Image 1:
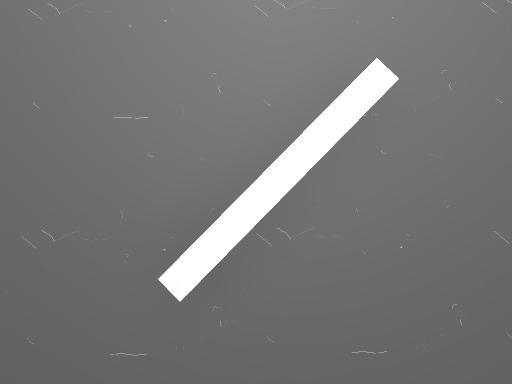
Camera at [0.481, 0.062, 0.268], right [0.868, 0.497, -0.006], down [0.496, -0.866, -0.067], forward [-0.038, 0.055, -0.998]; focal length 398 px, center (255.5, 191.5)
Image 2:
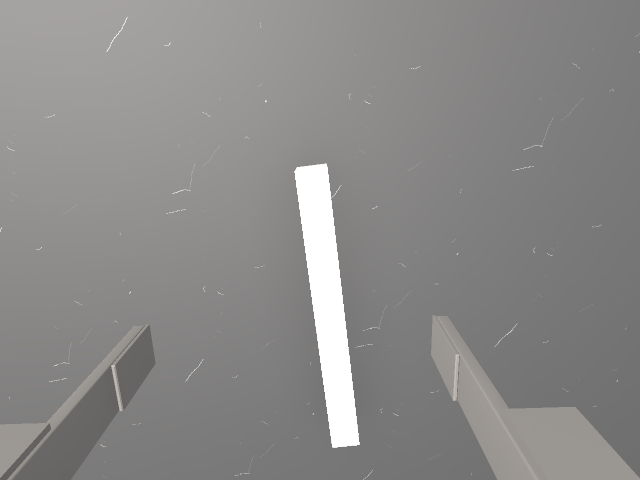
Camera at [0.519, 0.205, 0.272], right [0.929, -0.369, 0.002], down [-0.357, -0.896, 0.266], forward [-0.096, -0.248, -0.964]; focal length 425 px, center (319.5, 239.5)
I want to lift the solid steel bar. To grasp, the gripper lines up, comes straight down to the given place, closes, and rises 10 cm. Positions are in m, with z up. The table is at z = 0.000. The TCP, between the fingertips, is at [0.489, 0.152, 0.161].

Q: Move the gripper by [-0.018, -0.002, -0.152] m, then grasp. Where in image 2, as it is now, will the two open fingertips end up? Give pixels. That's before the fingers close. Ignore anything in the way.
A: [218, 237] and [345, 233]

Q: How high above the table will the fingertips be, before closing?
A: 0.009 m

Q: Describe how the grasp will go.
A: It swings in the fingers, since they grip too far from its center of mass.

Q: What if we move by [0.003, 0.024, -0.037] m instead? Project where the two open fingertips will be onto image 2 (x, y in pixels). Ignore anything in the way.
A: [168, 233] and [393, 225]

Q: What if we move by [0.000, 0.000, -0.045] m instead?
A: [195, 286] and [402, 280]
